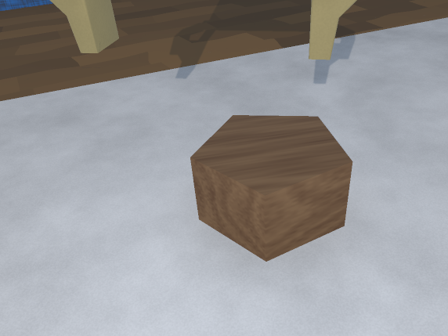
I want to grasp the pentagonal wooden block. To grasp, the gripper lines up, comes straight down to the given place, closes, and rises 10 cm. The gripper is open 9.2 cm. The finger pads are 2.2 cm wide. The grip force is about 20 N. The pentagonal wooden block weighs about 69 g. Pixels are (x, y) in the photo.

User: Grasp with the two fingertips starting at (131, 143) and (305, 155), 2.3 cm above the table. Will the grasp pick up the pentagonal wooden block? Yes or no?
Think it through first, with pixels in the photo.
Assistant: Way in: a finger hits the pentagonal wooden block at (305, 144).
Answer: No
